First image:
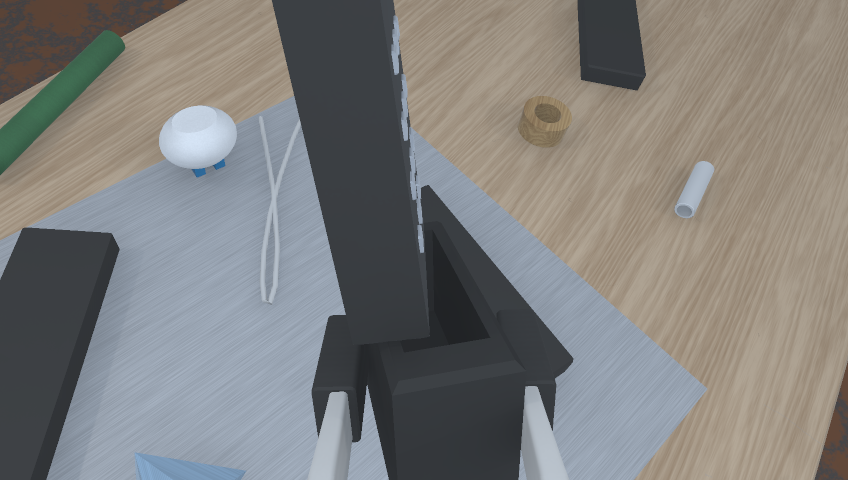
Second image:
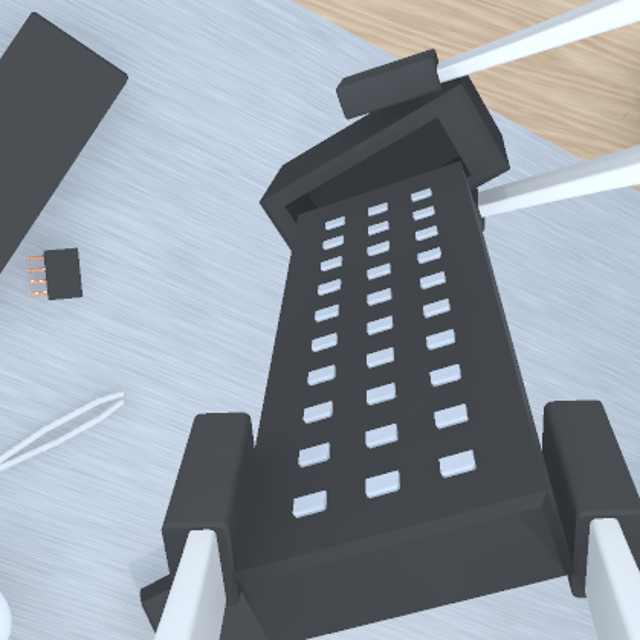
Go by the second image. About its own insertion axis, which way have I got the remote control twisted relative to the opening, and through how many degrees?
Clockwise, through 12 degrees.
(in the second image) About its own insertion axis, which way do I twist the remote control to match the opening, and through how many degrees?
Counterclockwise, through 12 degrees.
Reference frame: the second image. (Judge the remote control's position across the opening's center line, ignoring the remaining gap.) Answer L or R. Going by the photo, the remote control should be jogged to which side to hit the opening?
L
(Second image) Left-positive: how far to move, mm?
4.1 mm
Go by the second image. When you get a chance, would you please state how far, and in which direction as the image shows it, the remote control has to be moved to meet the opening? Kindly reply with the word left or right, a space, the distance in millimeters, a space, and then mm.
left 4.1 mm
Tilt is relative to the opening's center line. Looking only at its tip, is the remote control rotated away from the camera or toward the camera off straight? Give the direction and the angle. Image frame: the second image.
Toward the camera, 3°
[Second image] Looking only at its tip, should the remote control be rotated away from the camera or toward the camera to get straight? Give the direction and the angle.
Away from the camera, 3°
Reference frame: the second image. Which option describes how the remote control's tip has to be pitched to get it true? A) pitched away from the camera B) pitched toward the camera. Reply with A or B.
A
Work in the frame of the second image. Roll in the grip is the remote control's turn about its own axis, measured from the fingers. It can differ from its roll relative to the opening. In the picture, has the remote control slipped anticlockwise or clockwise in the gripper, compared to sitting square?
anticlockwise
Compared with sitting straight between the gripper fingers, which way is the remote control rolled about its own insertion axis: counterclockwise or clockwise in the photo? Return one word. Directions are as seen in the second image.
counterclockwise
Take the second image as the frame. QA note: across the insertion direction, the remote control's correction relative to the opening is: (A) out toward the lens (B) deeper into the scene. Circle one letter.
A
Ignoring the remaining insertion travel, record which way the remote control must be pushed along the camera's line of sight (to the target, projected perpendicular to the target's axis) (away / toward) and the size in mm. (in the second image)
Toward, 4.7 mm
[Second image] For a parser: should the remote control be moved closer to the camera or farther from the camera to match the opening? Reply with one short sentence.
It should be moved closer to the camera.
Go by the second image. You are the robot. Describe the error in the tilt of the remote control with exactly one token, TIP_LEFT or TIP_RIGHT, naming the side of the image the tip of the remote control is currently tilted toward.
TIP_LEFT
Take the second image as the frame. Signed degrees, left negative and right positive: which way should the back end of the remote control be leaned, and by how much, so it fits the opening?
-5°
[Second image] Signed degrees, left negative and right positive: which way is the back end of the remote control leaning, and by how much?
+5°
